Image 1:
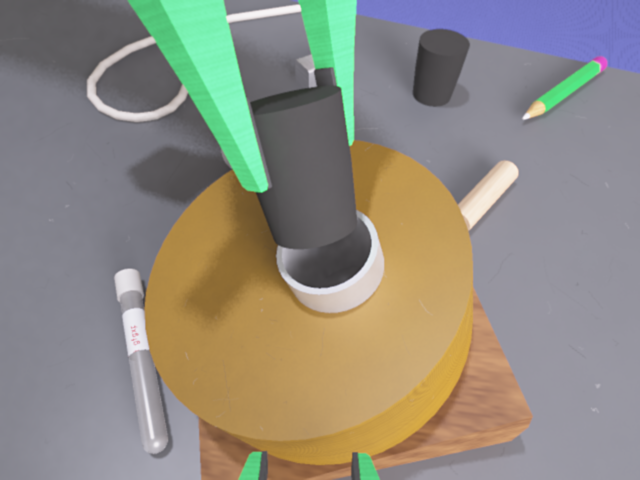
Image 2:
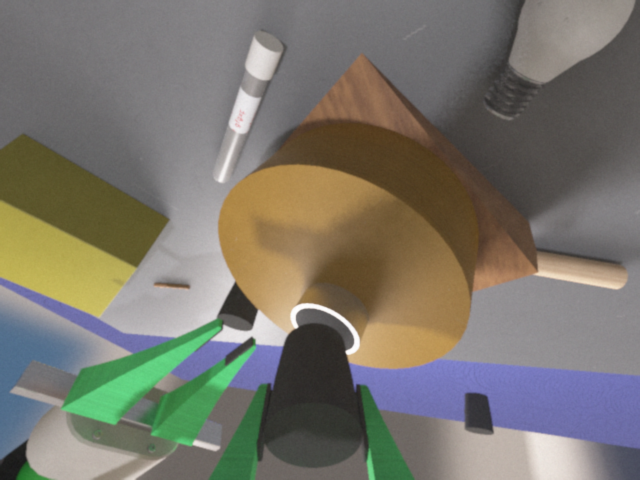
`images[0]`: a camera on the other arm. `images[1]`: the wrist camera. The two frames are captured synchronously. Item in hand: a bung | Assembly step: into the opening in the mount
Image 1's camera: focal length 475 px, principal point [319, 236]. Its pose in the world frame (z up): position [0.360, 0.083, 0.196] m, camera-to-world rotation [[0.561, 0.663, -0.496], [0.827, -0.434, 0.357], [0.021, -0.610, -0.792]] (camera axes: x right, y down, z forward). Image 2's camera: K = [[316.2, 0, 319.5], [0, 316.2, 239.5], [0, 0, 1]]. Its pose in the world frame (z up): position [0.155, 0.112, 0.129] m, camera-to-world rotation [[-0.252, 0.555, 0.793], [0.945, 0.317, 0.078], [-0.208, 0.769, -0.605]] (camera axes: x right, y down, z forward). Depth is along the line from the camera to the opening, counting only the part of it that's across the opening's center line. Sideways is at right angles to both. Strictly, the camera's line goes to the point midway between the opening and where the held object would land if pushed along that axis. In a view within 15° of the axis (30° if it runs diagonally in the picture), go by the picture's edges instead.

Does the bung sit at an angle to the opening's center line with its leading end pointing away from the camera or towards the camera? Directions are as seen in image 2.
away
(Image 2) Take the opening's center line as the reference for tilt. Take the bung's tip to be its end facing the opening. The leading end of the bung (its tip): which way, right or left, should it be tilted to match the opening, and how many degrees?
Right, 19°
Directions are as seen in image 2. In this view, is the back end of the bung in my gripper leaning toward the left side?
No
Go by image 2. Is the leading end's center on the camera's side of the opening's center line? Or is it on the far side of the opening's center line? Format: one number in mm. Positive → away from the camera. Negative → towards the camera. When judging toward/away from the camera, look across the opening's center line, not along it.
-1
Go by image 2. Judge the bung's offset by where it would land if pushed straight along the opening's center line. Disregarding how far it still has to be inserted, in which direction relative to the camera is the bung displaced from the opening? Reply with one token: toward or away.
toward
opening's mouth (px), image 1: [326, 247]
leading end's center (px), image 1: [315, 228]
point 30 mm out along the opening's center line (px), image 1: [298, 188]
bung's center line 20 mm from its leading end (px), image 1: [300, 166]
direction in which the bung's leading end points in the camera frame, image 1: [0.20, 0.89, 0.42]
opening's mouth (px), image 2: [323, 330]
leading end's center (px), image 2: [314, 347]
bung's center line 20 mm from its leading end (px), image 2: [313, 387]
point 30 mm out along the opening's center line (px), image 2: [291, 392]
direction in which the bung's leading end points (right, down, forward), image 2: [-0.01, -0.41, 0.91]
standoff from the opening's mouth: 10 mm
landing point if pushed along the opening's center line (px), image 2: [323, 329]
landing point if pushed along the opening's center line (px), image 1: [323, 246]
